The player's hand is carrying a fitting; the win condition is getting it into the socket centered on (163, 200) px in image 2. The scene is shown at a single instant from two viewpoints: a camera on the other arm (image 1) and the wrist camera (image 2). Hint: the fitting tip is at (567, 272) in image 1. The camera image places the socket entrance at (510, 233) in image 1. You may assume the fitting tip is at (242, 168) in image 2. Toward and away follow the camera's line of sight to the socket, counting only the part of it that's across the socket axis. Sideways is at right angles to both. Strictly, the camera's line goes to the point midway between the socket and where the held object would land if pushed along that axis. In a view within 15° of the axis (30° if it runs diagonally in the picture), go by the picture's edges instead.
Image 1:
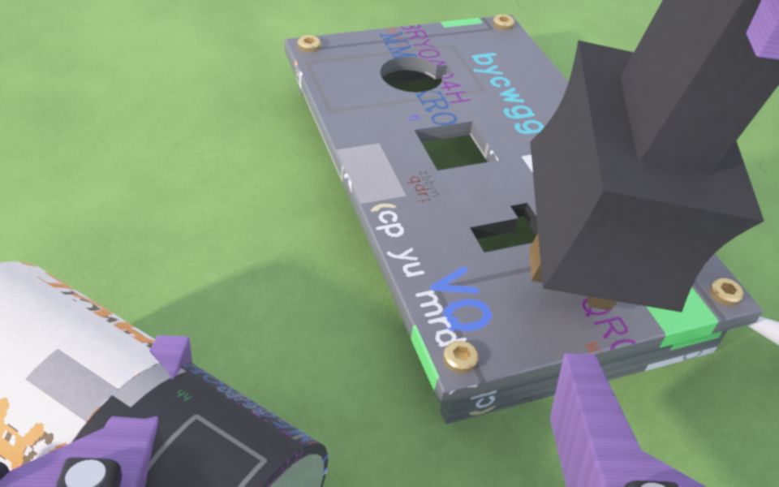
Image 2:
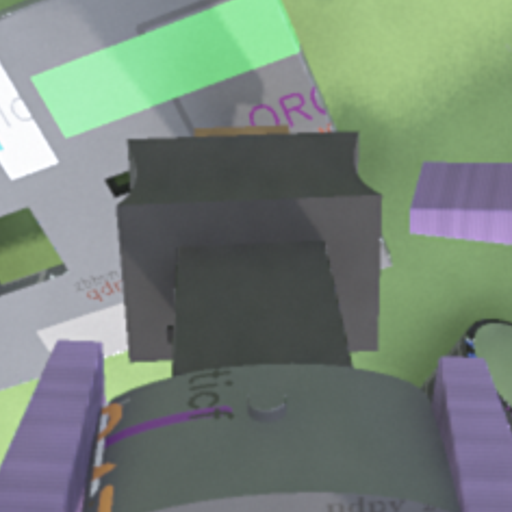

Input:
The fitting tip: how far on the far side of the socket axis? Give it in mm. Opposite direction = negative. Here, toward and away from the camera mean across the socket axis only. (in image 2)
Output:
-12
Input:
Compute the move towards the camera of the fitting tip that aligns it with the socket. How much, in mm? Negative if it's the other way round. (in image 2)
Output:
-12
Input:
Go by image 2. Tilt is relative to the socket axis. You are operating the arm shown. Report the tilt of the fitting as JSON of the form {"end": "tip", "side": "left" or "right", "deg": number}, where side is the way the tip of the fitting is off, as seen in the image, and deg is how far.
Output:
{"end": "tip", "side": "left", "deg": 3}
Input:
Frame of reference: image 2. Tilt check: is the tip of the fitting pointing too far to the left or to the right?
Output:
left
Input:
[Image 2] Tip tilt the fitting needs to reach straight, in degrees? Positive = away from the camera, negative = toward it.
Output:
-8°
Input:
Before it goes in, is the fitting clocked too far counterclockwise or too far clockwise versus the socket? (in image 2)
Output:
clockwise
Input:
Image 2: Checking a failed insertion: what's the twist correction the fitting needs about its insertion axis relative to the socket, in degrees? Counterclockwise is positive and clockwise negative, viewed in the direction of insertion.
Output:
22°
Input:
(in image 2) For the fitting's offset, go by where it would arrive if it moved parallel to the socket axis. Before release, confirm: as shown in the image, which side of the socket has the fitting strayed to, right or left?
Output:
Right
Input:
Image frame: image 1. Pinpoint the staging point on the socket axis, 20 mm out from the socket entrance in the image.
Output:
(530, 159)
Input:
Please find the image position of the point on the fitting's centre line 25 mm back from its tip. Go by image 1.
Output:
(623, 185)
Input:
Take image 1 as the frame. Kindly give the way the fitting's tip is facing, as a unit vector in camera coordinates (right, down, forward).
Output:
[-0.20, 0.62, 0.76]
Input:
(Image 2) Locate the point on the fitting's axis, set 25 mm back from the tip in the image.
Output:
(248, 234)
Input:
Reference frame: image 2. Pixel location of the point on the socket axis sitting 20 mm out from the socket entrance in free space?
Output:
(150, 267)
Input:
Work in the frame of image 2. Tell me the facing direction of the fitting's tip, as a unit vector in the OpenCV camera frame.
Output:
[-0.07, -0.42, 0.91]
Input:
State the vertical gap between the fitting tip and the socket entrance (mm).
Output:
4 mm
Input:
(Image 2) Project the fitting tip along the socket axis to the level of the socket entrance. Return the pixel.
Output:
(243, 154)
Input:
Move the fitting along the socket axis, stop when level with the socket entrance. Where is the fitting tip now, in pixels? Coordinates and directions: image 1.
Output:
(561, 288)
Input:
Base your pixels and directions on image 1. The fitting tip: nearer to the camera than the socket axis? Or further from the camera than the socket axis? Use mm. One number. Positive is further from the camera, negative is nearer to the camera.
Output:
-11
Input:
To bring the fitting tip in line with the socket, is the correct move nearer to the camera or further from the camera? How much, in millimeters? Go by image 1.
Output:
further, 11 mm
